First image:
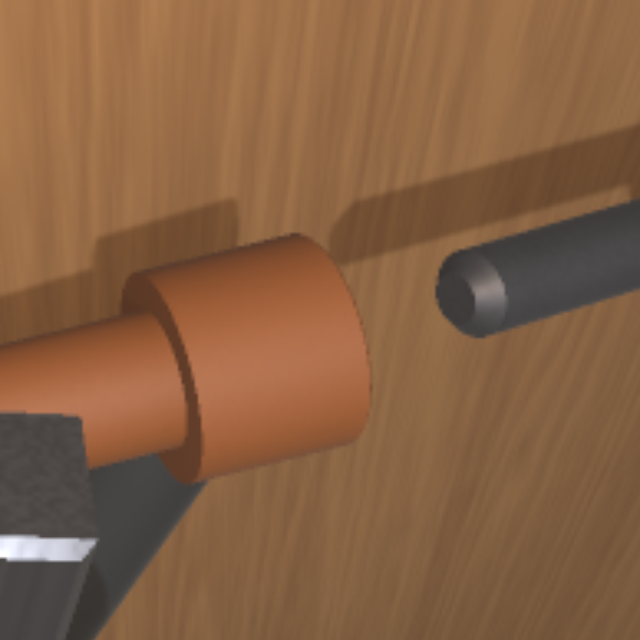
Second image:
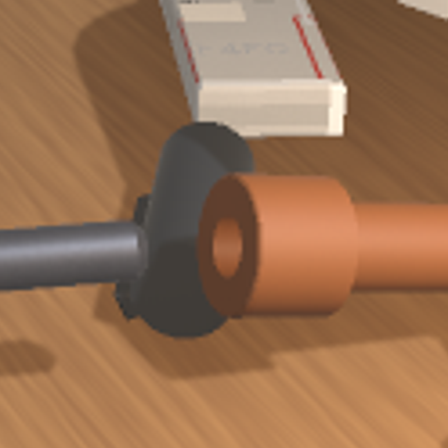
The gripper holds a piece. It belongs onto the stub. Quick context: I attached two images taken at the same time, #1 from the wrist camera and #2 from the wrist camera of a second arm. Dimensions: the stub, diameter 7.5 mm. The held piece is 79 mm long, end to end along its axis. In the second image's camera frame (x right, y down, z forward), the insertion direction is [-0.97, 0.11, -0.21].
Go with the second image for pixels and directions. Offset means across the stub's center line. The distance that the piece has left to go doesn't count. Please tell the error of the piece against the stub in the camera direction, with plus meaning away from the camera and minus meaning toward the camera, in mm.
+3.0 mm
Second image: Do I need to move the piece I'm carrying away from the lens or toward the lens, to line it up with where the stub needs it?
I need to move it toward the lens.
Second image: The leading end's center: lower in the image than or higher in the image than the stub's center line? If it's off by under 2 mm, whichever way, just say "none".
none
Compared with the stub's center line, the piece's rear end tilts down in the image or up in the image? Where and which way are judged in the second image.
down
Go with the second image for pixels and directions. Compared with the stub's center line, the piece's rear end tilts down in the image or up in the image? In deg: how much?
down, 5°
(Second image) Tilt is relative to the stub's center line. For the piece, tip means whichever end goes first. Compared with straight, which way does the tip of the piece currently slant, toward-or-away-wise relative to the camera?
Toward the camera
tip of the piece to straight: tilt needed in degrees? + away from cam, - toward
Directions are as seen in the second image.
+13°
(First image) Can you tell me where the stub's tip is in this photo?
[455, 298]
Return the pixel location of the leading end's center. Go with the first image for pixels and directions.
[320, 338]
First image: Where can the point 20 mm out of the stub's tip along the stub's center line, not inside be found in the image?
[247, 360]
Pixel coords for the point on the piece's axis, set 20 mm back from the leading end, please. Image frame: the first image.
[83, 397]
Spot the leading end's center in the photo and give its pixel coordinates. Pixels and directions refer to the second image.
[227, 246]
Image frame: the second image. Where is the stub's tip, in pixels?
[144, 249]
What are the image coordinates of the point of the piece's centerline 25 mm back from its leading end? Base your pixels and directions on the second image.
[400, 248]
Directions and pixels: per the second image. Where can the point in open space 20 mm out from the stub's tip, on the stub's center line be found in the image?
[303, 236]
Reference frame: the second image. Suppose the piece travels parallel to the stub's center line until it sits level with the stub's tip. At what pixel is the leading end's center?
[140, 253]
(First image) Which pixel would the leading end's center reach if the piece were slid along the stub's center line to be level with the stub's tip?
[430, 306]
